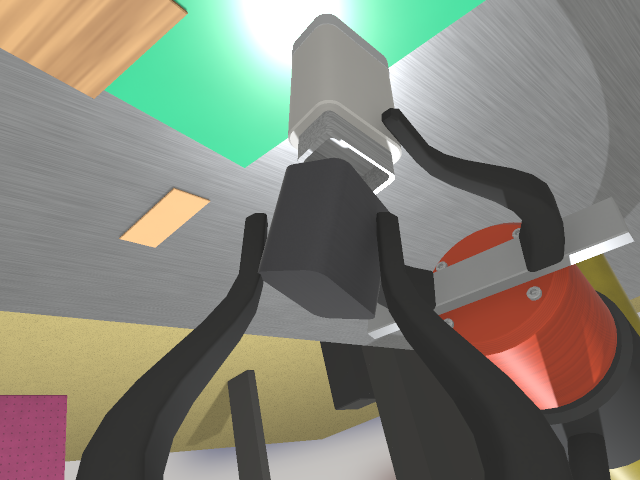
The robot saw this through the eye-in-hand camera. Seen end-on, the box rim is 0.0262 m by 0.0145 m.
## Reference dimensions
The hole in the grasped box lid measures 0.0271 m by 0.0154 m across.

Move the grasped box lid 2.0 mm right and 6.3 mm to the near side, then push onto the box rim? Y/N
No. That move goes the wrong way. Tilt the grasped box lid's tail end 12.9 degrees right and 13.7 degrees to the near side, pivoting on its leading end. Turn it 20.7 degrees counterclockwise, as seen from its tail end. Shift the grasped box lid 2.0 mm right and 6.3 mm to the far side. Then guide it straight on.
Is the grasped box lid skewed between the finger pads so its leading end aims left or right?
right
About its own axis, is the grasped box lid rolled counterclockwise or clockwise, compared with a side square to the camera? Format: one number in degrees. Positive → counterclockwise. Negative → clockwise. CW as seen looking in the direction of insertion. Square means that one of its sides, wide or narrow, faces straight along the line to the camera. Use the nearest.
34.7
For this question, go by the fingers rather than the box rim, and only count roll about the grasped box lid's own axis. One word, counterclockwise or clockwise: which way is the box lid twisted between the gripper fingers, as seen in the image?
counterclockwise
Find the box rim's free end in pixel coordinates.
(347, 170)
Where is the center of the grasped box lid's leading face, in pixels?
(340, 193)
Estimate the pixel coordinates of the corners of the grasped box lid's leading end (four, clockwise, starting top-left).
(280, 165), (344, 154), (396, 218), (338, 223)
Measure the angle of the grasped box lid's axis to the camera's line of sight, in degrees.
60.2 degrees
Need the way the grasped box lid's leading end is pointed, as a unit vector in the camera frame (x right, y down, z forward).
[0.20, -0.88, 0.43]
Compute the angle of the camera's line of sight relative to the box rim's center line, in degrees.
43.0 degrees
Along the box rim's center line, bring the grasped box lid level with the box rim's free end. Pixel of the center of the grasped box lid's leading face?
(339, 153)
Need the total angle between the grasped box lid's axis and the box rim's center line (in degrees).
18.8 degrees
